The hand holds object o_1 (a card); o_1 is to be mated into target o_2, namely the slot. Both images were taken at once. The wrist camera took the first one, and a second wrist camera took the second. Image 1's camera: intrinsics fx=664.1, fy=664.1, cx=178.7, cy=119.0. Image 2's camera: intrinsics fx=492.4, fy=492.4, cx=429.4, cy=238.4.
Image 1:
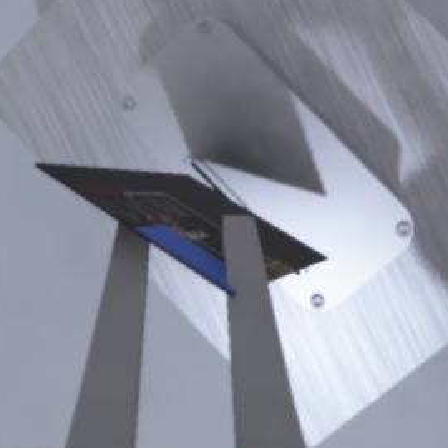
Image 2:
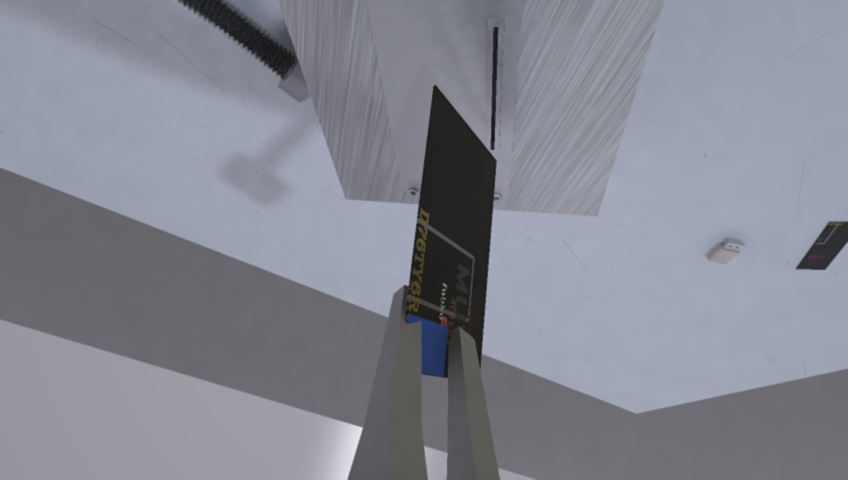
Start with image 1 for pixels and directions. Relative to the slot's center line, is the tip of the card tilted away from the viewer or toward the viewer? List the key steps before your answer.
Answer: Tip at (254, 214)
50 mm back along its center line: (193, 219)
If it were straight, that would be at (237, 267)
The difference has a component of 26.3 px toward the viewer
At about 3.75 px/mm, that's 26.3 / 3.75 = 7.0 mm
Its tail end leans asin(7.0 / 50) = 8° that way, so its tip points away from the viewer
So: Away
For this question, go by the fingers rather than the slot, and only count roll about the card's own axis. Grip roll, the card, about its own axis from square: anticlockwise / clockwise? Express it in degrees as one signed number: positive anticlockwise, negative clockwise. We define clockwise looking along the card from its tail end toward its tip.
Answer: -29
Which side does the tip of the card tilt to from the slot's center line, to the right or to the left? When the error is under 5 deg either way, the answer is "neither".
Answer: Right
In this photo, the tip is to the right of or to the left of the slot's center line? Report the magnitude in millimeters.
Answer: 2.5 mm right
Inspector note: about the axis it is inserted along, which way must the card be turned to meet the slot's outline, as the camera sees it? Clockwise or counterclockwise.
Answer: clockwise
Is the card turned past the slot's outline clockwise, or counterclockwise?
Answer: counterclockwise
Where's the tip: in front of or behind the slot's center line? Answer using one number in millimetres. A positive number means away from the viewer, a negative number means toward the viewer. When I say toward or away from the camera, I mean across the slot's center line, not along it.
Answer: -7.0
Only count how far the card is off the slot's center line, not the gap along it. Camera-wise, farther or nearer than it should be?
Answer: Nearer
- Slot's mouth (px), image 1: (245, 218)
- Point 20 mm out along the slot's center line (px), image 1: (239, 235)
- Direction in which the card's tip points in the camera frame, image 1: [0.41, 0.11, 0.90]
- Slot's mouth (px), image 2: (493, 95)
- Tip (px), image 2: (469, 127)
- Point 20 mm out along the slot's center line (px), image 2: (489, 133)
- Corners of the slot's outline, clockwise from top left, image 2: (493, 28), (498, 28), (494, 148), (490, 148)
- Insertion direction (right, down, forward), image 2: [0.15, -0.81, 0.57]
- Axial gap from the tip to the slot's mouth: 16.4 mm
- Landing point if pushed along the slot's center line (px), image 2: (473, 97)
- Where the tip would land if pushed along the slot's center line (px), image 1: (258, 202)
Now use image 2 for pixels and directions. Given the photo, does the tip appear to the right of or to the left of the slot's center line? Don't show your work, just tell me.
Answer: Left
